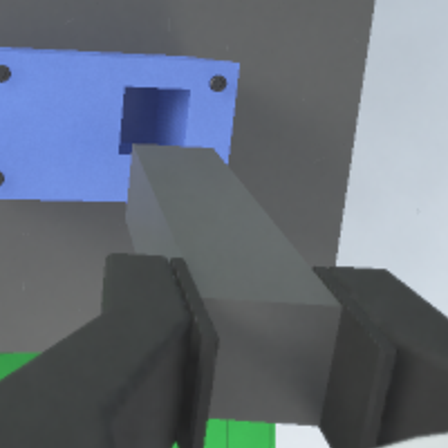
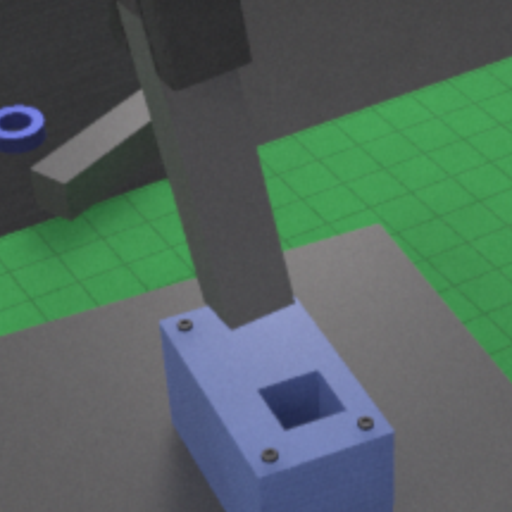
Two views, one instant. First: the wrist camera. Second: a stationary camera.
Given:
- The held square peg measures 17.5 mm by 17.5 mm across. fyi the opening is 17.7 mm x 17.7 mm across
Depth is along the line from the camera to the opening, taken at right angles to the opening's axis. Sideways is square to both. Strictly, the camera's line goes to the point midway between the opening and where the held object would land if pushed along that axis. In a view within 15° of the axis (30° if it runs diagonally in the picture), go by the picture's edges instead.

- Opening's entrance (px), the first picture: (154, 122)
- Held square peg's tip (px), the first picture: (168, 183)
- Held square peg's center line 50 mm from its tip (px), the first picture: (216, 277)
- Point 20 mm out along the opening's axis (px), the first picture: (183, 133)
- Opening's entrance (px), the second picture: (301, 399)
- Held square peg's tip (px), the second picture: (249, 302)
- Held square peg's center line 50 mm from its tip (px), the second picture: (198, 113)
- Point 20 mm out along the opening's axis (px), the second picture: (299, 340)
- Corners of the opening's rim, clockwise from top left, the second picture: (256, 389), (318, 369), (347, 410), (284, 431)
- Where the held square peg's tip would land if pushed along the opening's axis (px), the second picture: (256, 396)
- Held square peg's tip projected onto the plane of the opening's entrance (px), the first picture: (126, 159)

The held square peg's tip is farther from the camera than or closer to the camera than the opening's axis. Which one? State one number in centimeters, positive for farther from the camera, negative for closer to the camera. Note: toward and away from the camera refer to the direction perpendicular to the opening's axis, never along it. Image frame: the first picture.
-0.22

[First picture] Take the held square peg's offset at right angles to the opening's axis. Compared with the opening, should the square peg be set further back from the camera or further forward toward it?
Further back

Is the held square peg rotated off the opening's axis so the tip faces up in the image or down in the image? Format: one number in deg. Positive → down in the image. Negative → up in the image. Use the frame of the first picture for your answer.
-10

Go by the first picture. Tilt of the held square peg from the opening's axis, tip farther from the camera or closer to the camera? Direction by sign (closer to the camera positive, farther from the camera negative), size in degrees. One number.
-8

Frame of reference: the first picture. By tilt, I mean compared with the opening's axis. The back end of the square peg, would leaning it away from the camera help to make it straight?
Yes

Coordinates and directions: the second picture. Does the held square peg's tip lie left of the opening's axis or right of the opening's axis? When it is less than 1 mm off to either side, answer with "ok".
Left

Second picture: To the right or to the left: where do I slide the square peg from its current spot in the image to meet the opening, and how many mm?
To the right, 11.8 mm

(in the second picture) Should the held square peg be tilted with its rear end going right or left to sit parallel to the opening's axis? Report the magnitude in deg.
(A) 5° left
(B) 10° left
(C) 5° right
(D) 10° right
D
